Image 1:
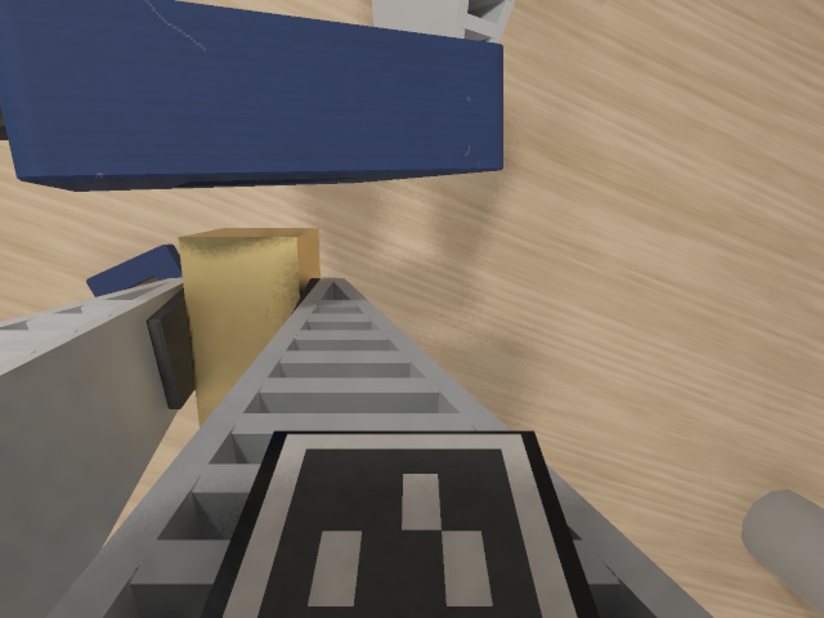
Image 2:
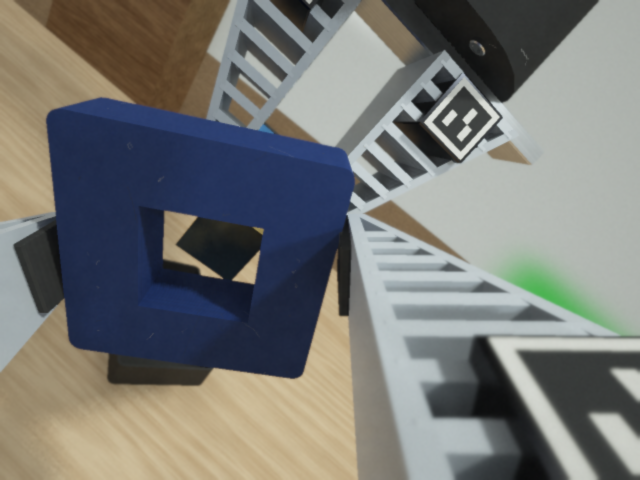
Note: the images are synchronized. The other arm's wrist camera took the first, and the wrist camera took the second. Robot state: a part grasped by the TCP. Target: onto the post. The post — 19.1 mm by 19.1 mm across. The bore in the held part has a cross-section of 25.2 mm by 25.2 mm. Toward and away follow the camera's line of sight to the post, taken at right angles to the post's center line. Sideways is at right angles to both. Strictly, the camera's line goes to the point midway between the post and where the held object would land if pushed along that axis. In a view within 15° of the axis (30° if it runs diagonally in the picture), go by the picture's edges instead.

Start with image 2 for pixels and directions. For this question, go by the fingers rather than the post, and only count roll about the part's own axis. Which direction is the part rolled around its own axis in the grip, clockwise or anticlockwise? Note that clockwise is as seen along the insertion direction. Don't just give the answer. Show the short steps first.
Across its leading end, its midline runs from (97,214) to (323,255)
Square in the fingers, that would run from (101,236) to (326,234)
So it's rolled about 12° clockwise
So: clockwise
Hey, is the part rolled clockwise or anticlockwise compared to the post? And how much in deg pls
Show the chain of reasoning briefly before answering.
Across its leading end, its midline runs from (97,214) to (323,255)
Matched to the post, that would run from (111,163) to (299,295)
So it's rolled about 29° anticlockwise
So: anticlockwise, 29°
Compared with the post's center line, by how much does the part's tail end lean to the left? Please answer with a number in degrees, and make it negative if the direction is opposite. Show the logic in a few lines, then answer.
Leading end at (214,235)
10 mm back along its center line: (204,255)
If it were straight, that would be at (203,253)
The difference has a component of 1.7 px to the right
At about 4.42 px/mm, that's 1.7 / 4.42 = 0.4 mm
Its tail end leans asin(0.4 / 10) = 2° that way, so its leading end points to the left
So: -2
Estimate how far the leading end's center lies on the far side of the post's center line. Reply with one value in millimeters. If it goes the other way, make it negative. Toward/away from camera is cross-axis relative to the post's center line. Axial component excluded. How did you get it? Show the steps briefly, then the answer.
Image 2: leading end at (214,235), post at (222,242)
Image 1: leading end at (263,182), post at (255,232)
Let g be the gap along the axis, d the offset away from image 2's camera, and s the offset to the right in image 2
s ≈ -2.6 mm
In image 2 it looks -0.6 mm out along the axis: 0.49 g + 0.87 d + 0.02 s = -0.6
In image 1 it looks 8.1 mm out along the axis: 1.0 g + 0.08 d + 0.01 s = 8.1
Solving: g = 8.6 mm, d = -5.5 mm
So: -5.5
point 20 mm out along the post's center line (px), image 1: (246,114)
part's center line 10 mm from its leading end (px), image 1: (256,118)
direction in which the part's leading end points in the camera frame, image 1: [0.04, 0.97, 0.23]
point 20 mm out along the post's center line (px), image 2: (201,279)
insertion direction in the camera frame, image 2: [0.01, -0.43, 0.90]
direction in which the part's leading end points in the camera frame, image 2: [-0.02, -0.46, 0.89]
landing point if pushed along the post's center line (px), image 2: (222,222)
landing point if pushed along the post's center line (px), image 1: (266,234)
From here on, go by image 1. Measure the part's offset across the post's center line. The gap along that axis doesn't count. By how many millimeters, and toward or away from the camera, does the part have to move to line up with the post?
5.9 mm away from the camera.
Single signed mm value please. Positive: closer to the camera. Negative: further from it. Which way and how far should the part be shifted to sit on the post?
-5.9
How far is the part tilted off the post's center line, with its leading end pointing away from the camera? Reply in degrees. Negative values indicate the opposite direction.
-1
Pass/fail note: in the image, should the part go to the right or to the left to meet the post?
To the left
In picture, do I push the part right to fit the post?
No
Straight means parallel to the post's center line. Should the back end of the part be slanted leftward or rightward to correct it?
It should be slanted rightward.
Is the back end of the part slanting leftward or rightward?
It slants leftward.
